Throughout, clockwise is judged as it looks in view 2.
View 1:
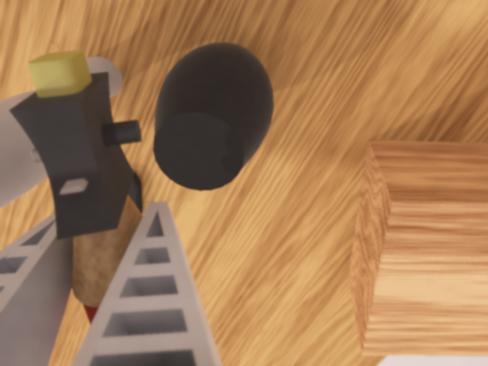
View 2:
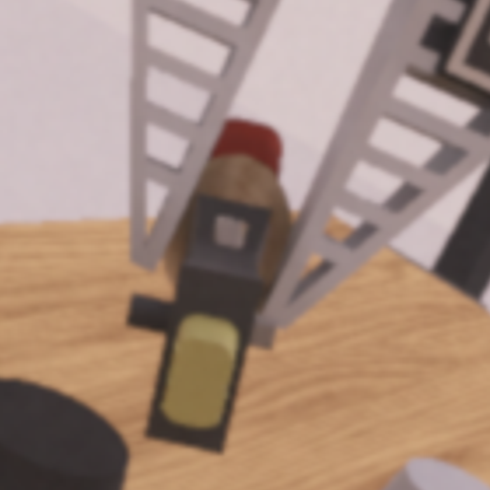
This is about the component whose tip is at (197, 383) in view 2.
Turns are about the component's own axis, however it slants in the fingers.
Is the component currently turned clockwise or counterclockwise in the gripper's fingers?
counterclockwise
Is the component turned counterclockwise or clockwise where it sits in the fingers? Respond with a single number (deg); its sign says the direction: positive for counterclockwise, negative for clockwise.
12.7
